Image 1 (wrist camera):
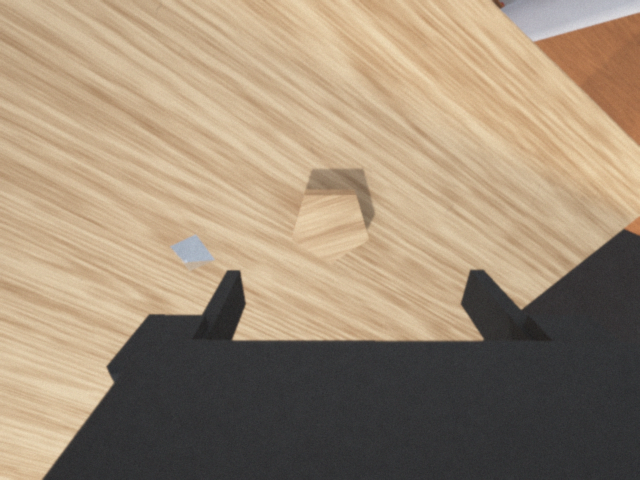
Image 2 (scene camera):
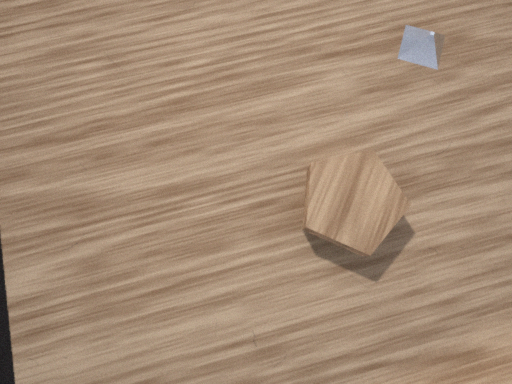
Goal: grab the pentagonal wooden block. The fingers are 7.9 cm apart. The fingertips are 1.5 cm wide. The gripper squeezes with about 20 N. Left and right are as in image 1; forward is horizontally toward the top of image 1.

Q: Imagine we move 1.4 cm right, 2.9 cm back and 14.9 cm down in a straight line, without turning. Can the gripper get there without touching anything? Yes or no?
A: No
